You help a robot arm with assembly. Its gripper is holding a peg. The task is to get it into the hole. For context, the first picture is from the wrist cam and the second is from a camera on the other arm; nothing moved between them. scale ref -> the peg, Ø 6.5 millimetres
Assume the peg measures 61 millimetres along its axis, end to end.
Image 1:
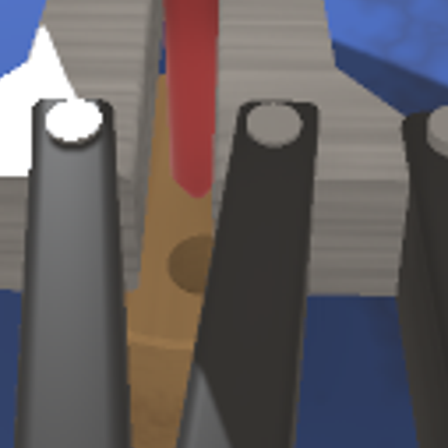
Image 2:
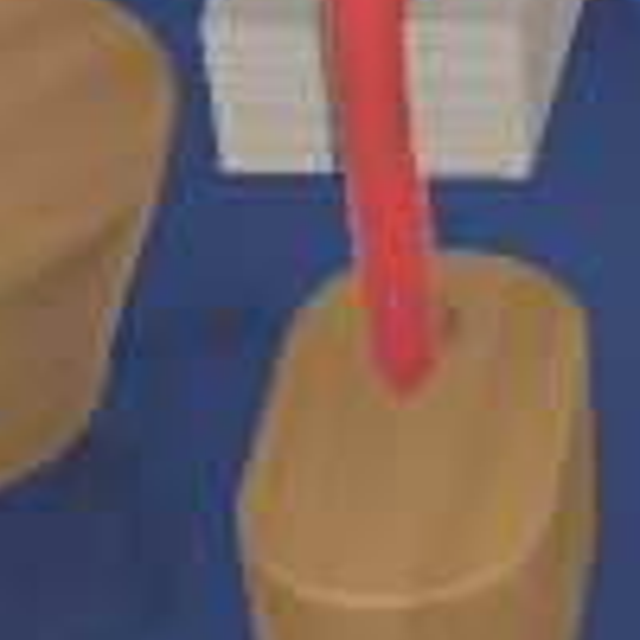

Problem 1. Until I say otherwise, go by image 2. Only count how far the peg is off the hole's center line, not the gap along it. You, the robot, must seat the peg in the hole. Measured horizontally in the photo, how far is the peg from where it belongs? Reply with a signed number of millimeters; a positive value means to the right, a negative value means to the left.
-1 mm

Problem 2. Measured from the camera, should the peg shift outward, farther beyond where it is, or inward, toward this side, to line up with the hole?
Outward

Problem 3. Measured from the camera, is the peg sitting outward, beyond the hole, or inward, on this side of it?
Inward
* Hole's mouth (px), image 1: [204, 264]
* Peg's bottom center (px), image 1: [197, 191]
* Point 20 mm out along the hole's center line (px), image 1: [203, 143]
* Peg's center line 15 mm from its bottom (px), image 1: [195, 101]
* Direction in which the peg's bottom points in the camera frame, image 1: [0.00, 0.82, 0.57]
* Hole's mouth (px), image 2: [410, 324]
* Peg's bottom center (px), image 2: [406, 387]
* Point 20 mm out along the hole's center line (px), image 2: [391, 142]
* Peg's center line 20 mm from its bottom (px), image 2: [388, 204]
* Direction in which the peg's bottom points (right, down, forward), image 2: [0.01, 0.65, 0.76]
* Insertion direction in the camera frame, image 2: [0.02, 0.66, 0.75]
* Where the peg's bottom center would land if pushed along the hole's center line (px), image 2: [407, 400]
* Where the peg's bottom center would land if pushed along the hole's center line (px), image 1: [197, 199]
